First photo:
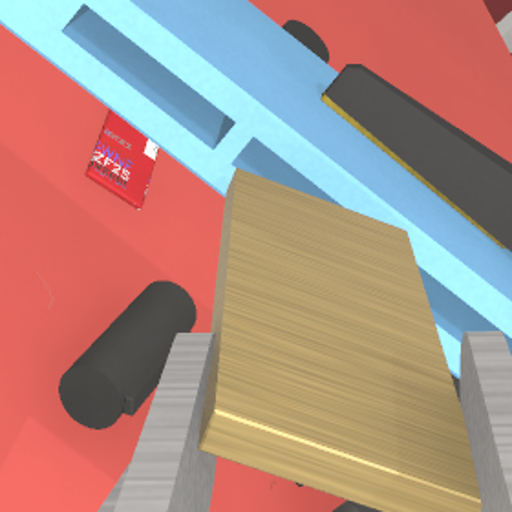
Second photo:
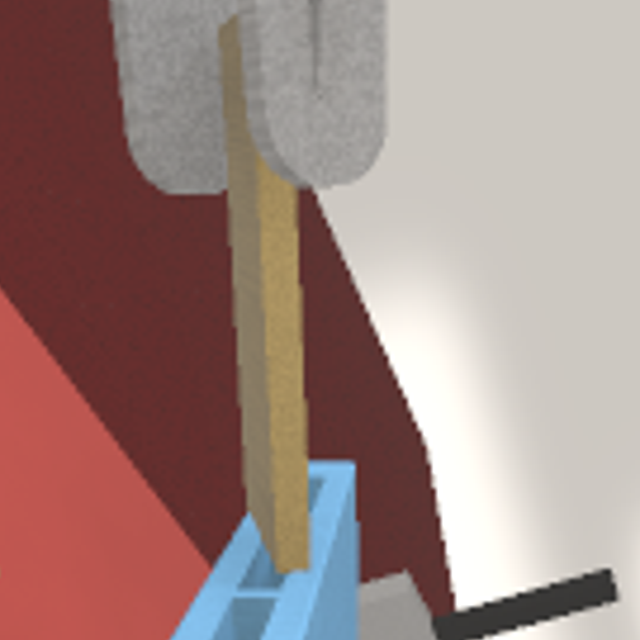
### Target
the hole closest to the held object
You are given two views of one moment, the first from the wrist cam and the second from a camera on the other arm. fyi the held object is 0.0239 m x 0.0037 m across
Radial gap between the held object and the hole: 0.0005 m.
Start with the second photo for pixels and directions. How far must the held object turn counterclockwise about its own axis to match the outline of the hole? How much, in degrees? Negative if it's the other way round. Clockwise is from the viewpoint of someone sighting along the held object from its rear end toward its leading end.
-17.0

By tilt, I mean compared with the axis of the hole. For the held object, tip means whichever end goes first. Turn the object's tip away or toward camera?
toward

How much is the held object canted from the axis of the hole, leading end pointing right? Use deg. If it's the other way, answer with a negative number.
0.8

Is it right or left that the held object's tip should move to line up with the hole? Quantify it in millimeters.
0.3 mm left

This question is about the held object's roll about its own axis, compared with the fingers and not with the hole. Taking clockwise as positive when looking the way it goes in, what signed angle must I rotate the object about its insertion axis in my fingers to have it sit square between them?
-22.5°
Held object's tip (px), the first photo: (317, 211)
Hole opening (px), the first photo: (316, 207)
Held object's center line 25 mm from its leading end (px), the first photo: (326, 298)
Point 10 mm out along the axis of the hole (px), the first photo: (316, 235)
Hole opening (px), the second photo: (274, 554)
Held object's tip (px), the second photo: (276, 537)
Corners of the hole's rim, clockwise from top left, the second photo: (269, 525), (306, 525), (281, 589), (236, 589)
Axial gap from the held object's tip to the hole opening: 2.1 mm
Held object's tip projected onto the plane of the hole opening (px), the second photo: (277, 554)
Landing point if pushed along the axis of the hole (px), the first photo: (317, 205)

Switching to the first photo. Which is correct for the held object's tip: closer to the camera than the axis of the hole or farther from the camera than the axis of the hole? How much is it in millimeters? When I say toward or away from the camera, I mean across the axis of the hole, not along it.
0.3 mm closer
